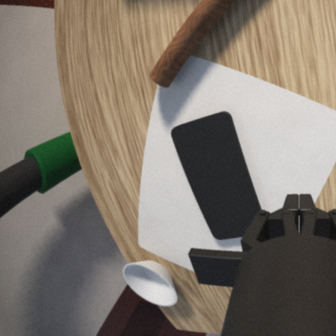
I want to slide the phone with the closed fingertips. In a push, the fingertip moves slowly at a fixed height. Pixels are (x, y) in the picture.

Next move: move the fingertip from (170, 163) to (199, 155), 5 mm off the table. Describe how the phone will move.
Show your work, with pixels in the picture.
In the picture, it goes mostly right.
The center of mass is at (219, 182).
The push's line passes above the center of mass.
Pushing right, above the center of mass, turns it clockwise.
Answer: It slides, and turns clockwise by about 20° (seen from above).
